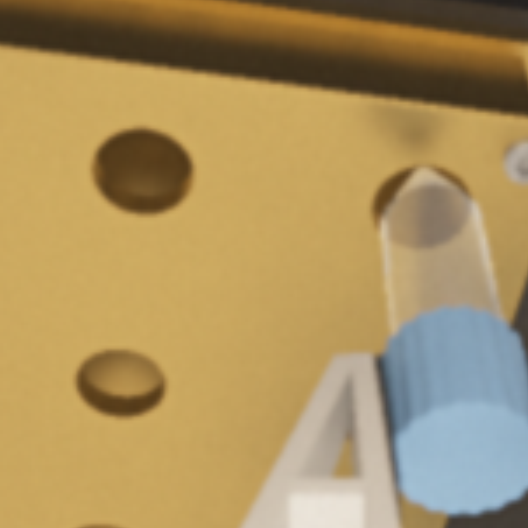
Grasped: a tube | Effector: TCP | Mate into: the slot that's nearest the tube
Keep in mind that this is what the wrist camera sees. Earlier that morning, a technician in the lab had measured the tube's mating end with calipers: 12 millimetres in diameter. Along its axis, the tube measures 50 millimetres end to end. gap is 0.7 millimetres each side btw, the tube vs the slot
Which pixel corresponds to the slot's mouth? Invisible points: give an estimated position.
(421, 208)
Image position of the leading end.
(423, 178)
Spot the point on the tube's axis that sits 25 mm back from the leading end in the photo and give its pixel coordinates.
(442, 299)
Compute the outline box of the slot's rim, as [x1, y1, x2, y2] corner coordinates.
[371, 165, 471, 249]
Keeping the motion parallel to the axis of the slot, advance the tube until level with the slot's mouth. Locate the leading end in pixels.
(420, 158)
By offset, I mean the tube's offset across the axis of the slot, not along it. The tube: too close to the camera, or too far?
Too close
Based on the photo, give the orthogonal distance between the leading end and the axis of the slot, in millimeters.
8
